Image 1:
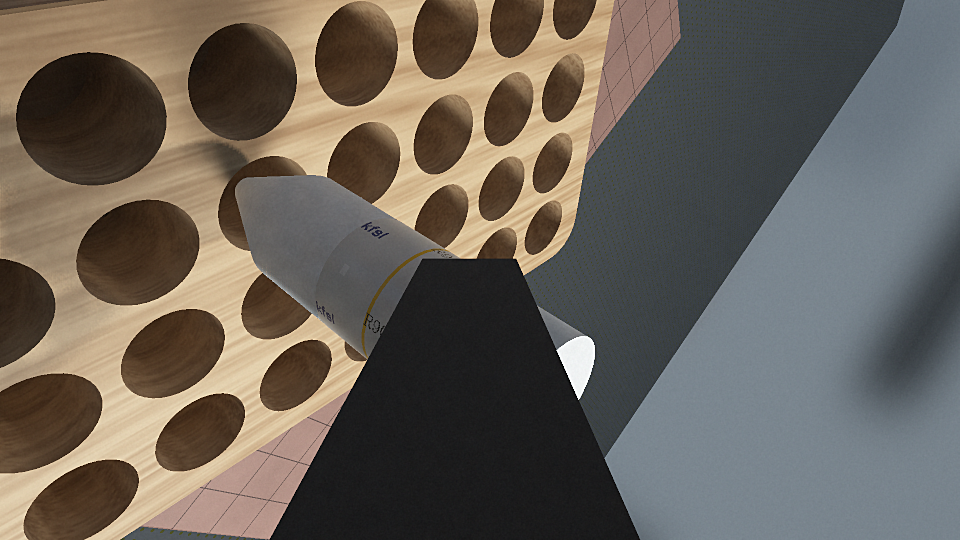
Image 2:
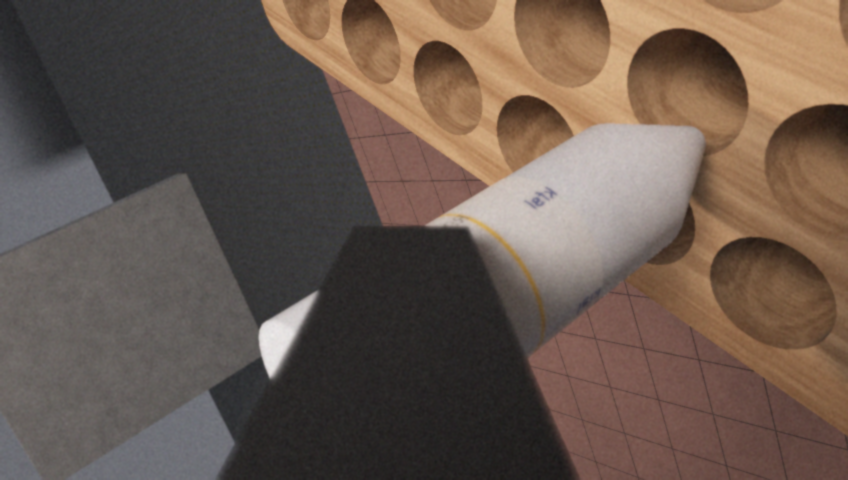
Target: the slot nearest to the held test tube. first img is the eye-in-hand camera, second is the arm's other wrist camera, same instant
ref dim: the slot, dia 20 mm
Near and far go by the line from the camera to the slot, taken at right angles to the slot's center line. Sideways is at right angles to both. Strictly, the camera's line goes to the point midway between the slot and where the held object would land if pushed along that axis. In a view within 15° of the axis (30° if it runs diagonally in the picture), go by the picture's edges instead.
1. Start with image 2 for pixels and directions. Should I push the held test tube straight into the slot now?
Not yet. Shift the held test tube 6 mm toward the top of the picture and 3 mm toward the viewer. Then push it straight in.
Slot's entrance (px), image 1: x=267, y=205
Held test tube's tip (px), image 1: x=247, y=189
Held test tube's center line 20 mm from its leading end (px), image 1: x=311, y=235
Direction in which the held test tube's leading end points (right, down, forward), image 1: [-0.73, -0.45, 0.52]
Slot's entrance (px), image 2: x=684, y=94
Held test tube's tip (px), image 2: x=690, y=141
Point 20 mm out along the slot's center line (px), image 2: x=602, y=146
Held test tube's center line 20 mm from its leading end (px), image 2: x=610, y=197
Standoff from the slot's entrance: 1 mm
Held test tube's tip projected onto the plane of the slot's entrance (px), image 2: x=696, y=137
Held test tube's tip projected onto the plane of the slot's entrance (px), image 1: x=243, y=186
